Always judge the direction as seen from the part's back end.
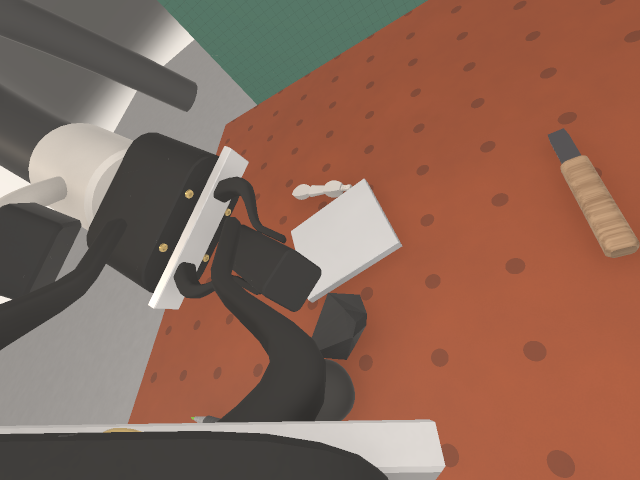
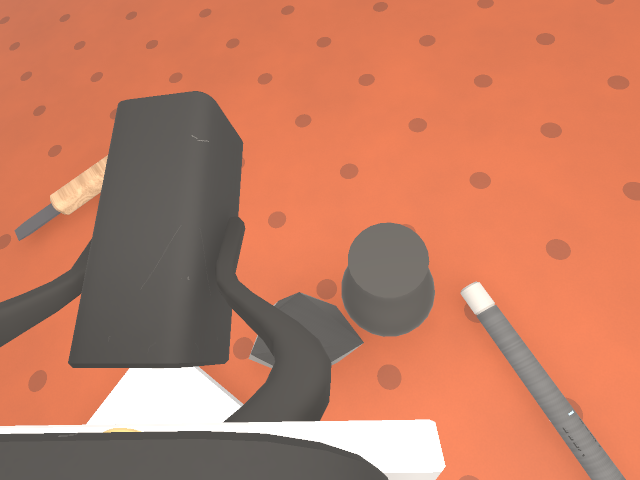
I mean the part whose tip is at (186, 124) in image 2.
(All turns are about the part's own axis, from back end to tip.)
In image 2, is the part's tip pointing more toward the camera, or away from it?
Away
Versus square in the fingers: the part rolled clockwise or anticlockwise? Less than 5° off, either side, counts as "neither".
Anticlockwise
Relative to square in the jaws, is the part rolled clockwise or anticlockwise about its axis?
Anticlockwise
